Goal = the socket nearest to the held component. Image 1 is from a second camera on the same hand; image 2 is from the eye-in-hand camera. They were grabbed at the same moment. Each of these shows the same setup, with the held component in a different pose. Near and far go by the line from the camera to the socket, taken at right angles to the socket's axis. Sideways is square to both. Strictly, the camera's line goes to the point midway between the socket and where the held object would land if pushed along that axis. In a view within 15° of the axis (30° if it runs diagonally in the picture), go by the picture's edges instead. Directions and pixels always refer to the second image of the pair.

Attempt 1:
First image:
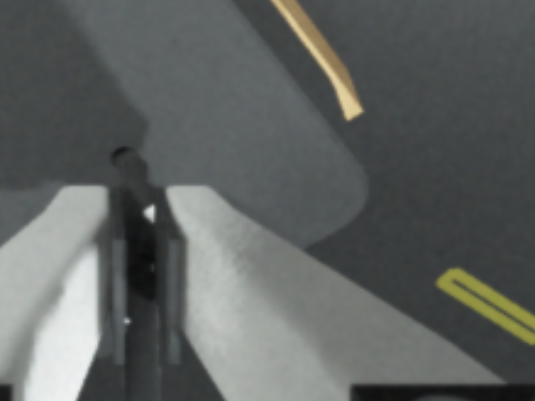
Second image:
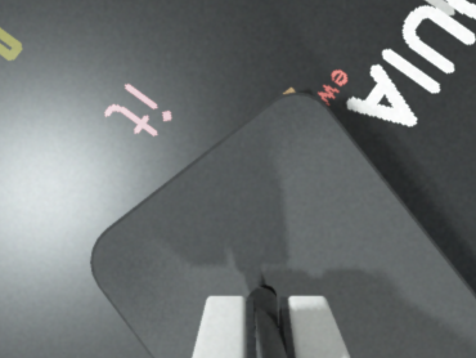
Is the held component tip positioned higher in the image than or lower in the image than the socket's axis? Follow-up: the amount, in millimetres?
0 mm
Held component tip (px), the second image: (260, 296)
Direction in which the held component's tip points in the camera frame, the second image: [-0.01, 0.08, 1.00]
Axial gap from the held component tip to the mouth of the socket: 2 mm

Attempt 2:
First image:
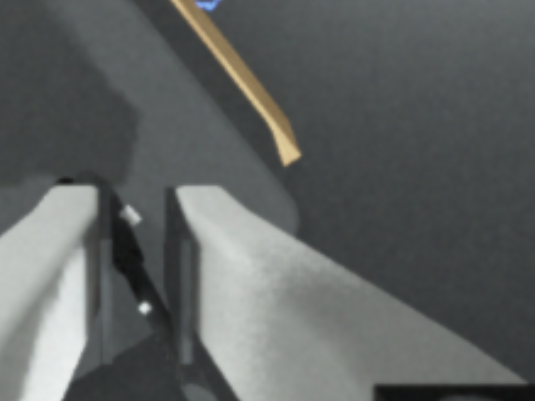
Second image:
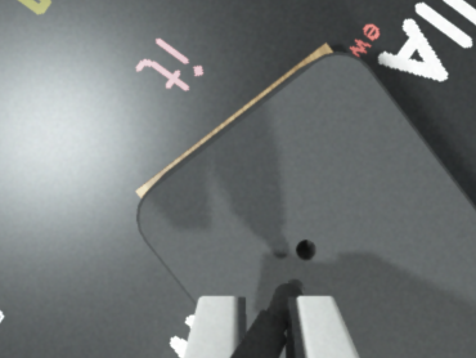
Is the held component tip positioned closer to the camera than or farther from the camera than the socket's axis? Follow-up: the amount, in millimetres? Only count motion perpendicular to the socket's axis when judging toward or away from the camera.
Farther, 5 mm
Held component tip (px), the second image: (294, 287)
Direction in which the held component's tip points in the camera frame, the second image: [0.28, -0.03, 0.96]
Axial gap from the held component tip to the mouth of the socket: 9 mm
